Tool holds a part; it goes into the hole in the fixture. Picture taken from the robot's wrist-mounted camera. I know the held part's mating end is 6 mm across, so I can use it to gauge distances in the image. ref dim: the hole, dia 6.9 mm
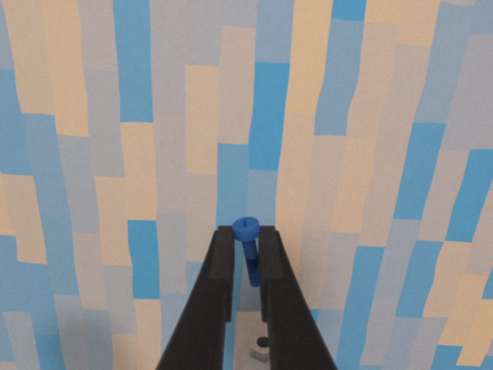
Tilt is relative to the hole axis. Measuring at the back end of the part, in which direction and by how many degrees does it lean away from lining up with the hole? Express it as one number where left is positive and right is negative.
+10°

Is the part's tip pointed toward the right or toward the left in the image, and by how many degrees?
Toward the right, 10°

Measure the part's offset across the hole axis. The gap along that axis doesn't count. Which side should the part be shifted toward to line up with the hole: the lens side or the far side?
the lens side

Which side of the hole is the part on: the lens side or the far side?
the far side

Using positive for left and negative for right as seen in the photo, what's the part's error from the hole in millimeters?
+4 mm

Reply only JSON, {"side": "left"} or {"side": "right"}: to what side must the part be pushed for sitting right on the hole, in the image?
{"side": "right"}

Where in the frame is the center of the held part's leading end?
(256, 283)

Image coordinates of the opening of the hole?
(263, 342)

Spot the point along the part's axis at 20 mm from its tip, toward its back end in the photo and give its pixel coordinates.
(249, 245)

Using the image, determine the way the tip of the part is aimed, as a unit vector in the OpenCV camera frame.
[0.17, 0.92, 0.36]

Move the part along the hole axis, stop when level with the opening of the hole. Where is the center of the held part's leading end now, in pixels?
(256, 333)

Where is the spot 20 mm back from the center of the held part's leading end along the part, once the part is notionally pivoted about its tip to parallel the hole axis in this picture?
(257, 244)
